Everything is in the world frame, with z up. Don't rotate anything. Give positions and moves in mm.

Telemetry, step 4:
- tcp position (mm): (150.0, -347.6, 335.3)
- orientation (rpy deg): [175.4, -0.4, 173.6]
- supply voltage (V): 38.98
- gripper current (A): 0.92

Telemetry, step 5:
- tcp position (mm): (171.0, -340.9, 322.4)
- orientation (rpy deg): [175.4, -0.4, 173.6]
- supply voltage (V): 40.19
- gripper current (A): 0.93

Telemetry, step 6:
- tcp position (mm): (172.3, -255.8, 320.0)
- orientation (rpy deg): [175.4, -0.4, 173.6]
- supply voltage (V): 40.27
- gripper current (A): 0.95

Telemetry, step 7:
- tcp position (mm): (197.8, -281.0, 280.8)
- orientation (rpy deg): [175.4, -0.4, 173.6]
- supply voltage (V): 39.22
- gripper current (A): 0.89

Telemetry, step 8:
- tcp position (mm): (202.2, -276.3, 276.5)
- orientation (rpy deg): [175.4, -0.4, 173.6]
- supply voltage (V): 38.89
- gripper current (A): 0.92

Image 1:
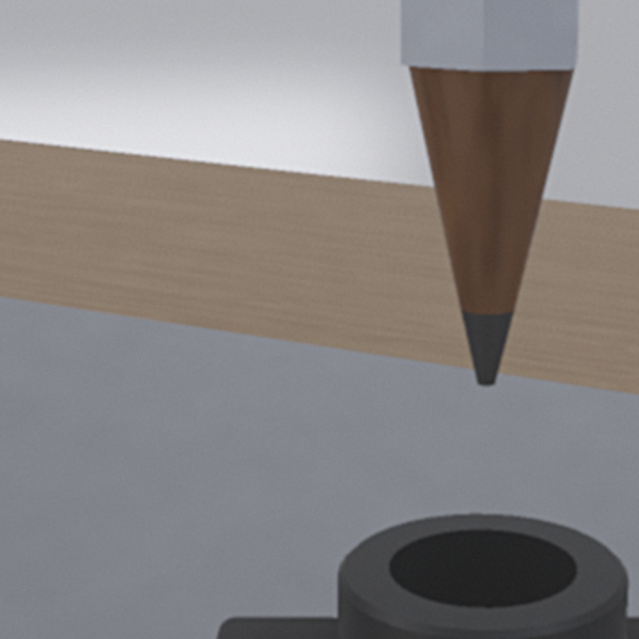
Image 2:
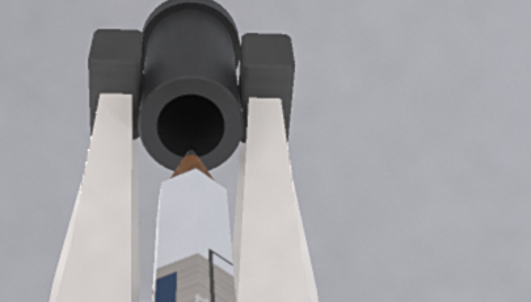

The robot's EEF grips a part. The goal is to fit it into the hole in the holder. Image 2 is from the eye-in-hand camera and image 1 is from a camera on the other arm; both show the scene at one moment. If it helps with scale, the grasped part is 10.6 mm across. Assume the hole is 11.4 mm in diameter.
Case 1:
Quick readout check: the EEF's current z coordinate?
276.5 mm
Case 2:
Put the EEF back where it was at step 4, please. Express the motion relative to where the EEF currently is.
(-52.2, -71.3, 58.8)
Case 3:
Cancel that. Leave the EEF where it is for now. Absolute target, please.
(202.2, -276.3, 276.5)
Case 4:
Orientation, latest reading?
[175.4, -0.4, 173.6]
